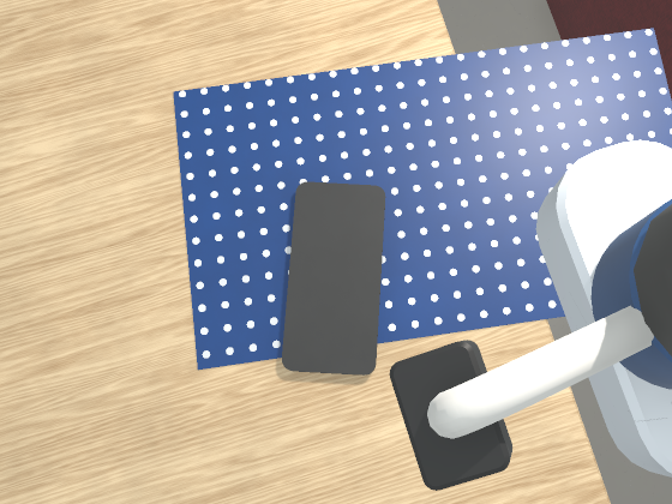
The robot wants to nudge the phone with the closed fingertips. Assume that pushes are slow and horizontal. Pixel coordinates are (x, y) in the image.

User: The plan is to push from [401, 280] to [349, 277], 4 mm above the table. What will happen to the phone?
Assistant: It slides along with almost no turn.
